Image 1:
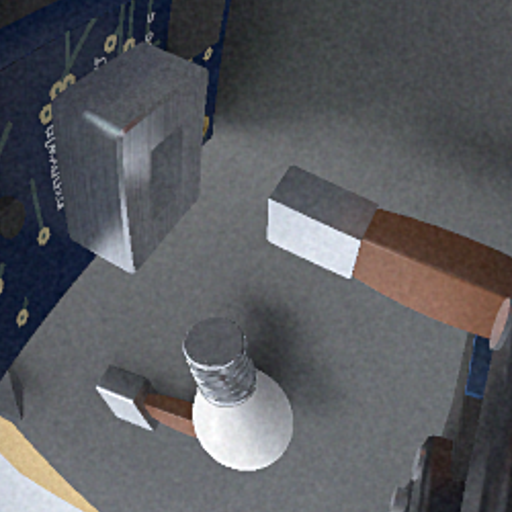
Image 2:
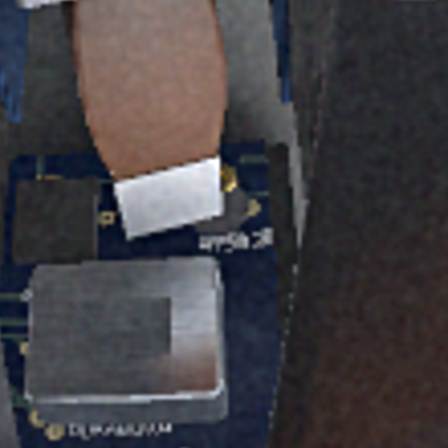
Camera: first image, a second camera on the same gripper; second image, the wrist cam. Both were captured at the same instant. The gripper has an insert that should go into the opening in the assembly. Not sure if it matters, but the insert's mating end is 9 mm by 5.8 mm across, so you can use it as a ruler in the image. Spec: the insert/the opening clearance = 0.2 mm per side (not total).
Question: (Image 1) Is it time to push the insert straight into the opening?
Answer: Not yet. Roll the insert 13 degrees clockwise, as seen from its back end. Move the insert 2 mm toward the bottom of the picture and 10 mm to the near side. Then guide it straight in.
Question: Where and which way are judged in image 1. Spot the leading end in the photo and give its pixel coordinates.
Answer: [278, 203]
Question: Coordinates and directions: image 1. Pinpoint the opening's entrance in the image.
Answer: [166, 172]
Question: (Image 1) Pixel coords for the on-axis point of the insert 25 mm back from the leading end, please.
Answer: [463, 285]
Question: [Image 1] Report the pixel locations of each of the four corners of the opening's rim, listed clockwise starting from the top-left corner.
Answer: [150, 151], [183, 122], [181, 190], [152, 221]
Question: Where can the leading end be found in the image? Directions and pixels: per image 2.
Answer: [167, 202]
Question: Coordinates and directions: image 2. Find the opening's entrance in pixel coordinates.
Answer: [122, 327]
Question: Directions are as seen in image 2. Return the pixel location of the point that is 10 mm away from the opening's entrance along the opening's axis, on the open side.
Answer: [108, 291]
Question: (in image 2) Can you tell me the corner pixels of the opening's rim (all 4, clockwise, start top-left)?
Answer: [76, 301], [170, 297], [171, 353], [74, 356]
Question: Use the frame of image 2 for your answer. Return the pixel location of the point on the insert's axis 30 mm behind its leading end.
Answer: [140, 21]
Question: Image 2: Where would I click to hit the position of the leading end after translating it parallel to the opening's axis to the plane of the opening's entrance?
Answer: [178, 248]
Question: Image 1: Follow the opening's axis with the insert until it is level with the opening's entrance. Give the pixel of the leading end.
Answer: [205, 170]
